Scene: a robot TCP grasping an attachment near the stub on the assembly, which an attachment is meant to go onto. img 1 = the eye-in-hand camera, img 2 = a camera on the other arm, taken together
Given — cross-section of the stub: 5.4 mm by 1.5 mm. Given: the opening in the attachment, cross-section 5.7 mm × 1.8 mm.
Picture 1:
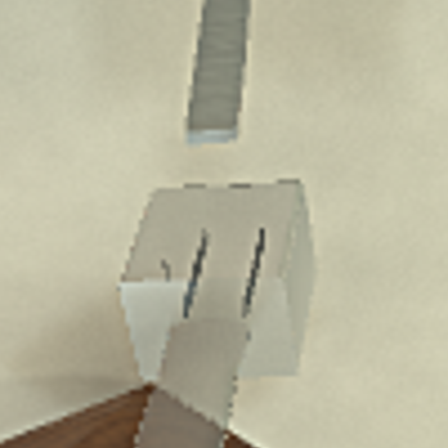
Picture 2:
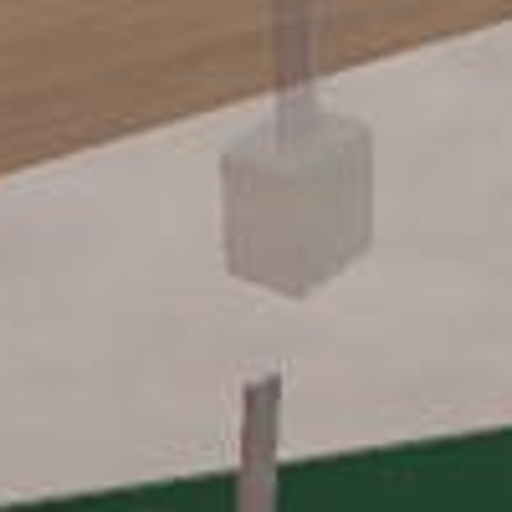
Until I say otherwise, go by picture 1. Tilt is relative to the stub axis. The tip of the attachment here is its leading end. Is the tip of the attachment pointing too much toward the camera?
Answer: Yes
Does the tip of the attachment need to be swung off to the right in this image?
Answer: No.
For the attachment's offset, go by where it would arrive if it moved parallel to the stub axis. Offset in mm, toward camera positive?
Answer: -2 mm
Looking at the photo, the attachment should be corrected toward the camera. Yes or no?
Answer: Yes
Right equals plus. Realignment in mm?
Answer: -3 mm
